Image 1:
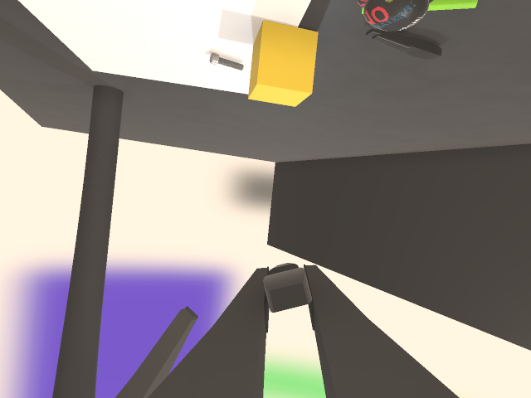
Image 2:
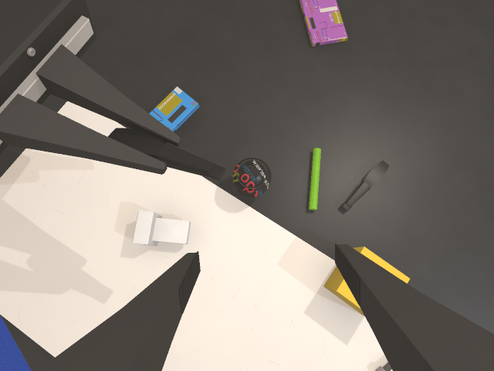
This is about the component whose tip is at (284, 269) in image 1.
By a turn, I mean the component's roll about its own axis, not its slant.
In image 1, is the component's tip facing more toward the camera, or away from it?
away
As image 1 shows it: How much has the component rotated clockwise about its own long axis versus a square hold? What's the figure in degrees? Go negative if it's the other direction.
-11
